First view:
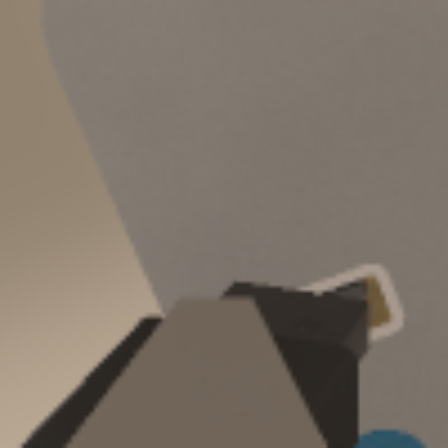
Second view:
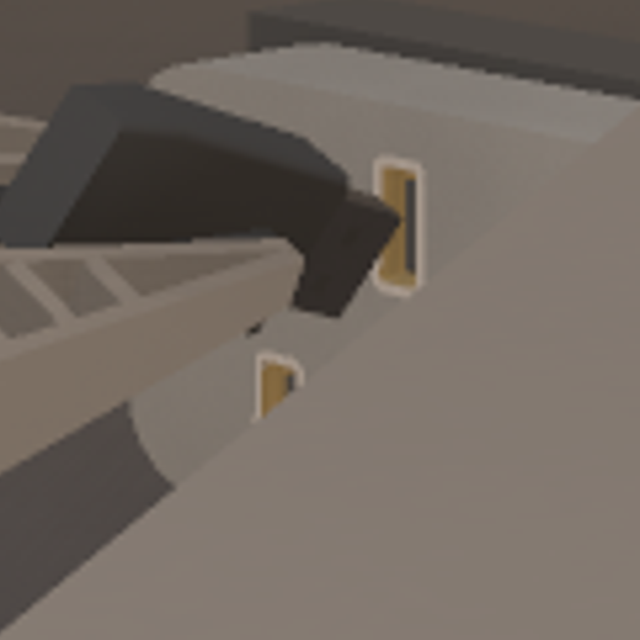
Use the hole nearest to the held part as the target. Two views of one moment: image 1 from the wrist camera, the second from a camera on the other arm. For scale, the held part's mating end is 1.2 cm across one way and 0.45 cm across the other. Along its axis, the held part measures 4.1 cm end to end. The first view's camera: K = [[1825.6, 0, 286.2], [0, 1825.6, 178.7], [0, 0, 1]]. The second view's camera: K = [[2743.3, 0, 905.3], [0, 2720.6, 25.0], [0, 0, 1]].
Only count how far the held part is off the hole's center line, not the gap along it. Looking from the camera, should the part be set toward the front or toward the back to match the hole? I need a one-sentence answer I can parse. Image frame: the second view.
It should be set toward the back.
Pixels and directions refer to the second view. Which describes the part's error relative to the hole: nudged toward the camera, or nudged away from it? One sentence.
It's nudged toward the camera.
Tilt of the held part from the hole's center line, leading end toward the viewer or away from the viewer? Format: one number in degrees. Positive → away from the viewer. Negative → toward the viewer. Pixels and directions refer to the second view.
10
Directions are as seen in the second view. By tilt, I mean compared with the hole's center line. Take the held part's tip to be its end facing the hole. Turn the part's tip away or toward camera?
toward
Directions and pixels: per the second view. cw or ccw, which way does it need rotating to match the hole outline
ccw
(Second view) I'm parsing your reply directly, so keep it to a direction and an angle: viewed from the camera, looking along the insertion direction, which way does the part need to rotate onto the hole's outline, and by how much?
counterclockwise 22°
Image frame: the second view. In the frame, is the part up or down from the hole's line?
It's down from the line in the frame.
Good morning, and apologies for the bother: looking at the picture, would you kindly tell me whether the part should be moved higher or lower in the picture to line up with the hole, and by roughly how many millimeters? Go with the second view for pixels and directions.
Higher, by 2.0 mm
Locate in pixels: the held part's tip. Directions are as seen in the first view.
(301, 313)
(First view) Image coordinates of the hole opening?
(319, 321)
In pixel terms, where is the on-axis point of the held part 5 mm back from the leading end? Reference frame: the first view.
(281, 340)
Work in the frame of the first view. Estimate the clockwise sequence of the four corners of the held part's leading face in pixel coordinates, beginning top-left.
(233, 279), (371, 299), (370, 349), (234, 327)
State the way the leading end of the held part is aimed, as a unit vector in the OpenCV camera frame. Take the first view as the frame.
[0.34, -0.36, 0.87]
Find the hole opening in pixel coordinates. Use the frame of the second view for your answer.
(398, 227)
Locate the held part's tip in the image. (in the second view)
(358, 257)
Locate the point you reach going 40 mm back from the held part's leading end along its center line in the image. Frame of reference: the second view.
(64, 178)
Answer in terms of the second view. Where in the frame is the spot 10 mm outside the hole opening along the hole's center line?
(327, 245)
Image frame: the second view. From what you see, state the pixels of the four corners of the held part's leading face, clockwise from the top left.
(377, 194), (405, 218), (340, 321), (312, 296)
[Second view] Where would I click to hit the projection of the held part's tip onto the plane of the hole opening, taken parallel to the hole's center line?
(437, 237)
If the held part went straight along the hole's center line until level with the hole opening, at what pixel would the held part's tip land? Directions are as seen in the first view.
(299, 268)
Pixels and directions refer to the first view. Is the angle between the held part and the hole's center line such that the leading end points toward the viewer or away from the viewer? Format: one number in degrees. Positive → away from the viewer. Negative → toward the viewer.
-4
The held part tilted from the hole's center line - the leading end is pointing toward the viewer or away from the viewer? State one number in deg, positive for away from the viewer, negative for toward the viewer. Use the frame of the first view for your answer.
-4
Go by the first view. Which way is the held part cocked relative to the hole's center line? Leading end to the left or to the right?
Right
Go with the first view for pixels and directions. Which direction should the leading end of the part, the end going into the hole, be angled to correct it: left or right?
left
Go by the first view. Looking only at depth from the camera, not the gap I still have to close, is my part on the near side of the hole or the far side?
It's on the near side.
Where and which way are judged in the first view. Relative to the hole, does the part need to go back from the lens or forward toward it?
Back from the lens, 5.1 mm.
